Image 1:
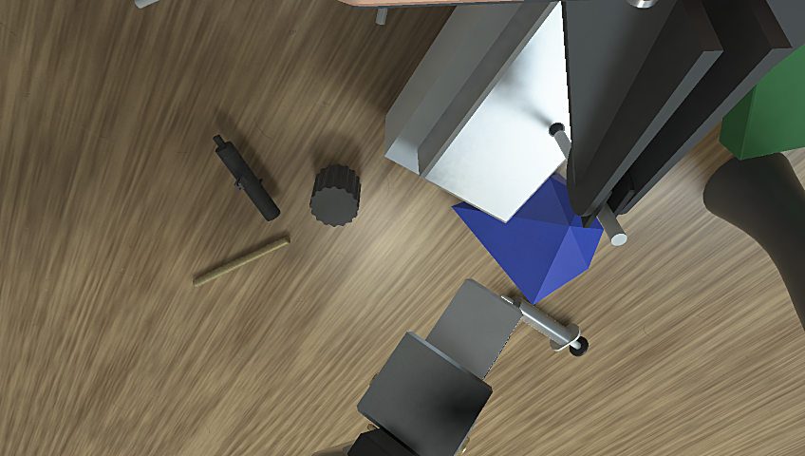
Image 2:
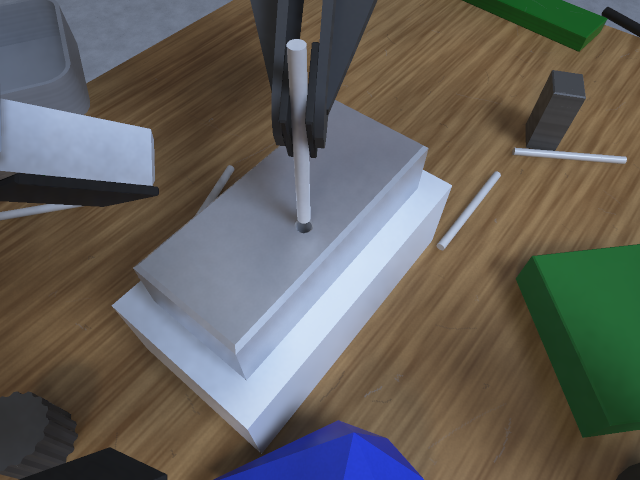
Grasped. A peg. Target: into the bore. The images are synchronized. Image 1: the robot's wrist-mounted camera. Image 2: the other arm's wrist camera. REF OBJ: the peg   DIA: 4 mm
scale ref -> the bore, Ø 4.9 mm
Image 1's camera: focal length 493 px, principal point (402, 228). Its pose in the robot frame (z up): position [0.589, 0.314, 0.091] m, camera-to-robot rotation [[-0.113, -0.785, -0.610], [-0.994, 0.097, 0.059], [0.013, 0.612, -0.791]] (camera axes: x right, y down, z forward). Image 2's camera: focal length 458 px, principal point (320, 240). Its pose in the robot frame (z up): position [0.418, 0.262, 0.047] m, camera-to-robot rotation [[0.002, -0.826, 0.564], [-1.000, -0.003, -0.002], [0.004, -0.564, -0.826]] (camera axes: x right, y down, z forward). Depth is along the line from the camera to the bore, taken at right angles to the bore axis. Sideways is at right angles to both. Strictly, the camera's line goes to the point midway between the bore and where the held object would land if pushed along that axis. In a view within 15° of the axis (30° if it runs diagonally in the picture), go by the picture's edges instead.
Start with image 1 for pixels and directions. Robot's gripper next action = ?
It's lined up and straight, so push it straight in.
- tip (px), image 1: (559, 135)
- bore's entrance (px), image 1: (556, 129)
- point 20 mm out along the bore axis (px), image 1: (572, 157)
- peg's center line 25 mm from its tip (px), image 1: (581, 173)
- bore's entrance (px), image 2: (304, 225)
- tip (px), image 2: (303, 218)
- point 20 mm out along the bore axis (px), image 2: (302, 182)
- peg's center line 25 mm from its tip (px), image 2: (301, 160)
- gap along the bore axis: 4.1 mm
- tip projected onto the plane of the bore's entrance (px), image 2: (304, 226)
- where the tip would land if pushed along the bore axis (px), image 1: (556, 130)

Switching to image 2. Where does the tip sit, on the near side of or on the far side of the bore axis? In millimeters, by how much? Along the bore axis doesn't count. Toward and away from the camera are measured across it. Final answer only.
0.2 mm to the near side
